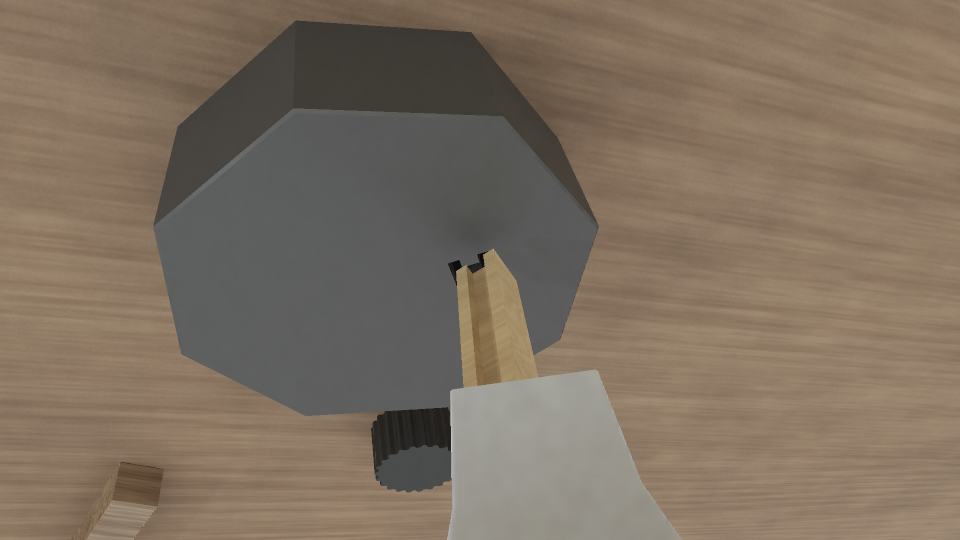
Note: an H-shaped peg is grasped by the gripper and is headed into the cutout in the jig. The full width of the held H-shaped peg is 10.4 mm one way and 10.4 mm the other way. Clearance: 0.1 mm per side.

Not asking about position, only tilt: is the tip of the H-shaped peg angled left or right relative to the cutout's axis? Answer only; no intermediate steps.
right
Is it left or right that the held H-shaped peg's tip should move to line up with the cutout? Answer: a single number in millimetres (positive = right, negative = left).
-2.9
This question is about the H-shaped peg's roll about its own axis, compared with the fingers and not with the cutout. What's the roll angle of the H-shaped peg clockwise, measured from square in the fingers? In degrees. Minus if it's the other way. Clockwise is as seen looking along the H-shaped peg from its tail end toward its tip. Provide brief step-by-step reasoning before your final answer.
Across its tip, its midline runs from (470, 284) to (502, 265)
Square in the fingers, that would run from (467, 277) to (505, 272)
So it's rolled about 26° counterclockwise
Answer: -26
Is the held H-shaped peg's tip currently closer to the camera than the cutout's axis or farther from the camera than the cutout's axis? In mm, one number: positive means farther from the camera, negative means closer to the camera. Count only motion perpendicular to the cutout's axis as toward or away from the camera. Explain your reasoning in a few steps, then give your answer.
Tip at (486, 275), cutout at (473, 271)
Gap along the axis ≈ 8.8 mm
Pushed straight in, it lands at (479, 250)
Its miss has a component of 18.8 px closer to the camera
Scale that way ≈ 2.85 px/mm
Offset = 18.8 / 2.85 = 6.6 mm
Answer: -6.6
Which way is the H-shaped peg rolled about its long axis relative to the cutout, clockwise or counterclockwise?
counterclockwise
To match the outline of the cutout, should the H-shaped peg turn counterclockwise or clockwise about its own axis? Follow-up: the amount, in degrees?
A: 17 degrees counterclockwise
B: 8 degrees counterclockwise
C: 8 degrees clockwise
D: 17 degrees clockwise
D
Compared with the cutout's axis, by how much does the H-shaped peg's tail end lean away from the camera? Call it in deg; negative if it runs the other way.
-18
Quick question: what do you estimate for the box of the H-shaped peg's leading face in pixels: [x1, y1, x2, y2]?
[461, 251, 510, 297]
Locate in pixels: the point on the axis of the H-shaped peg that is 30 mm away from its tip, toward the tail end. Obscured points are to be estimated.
(496, 344)
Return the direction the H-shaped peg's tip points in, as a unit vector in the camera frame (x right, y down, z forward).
[-0.06, -0.45, 0.89]
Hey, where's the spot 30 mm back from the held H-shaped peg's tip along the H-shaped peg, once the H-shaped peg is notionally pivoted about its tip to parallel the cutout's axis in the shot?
(512, 374)
